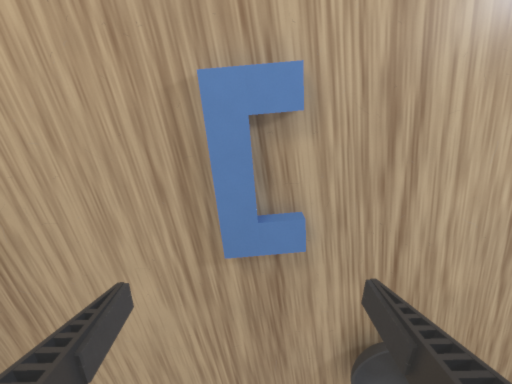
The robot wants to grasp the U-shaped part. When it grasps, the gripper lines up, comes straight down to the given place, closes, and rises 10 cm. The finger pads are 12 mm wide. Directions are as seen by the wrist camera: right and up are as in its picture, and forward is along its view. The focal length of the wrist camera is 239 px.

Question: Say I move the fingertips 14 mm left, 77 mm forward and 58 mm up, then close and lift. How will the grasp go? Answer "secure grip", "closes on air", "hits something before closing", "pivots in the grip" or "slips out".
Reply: secure grip
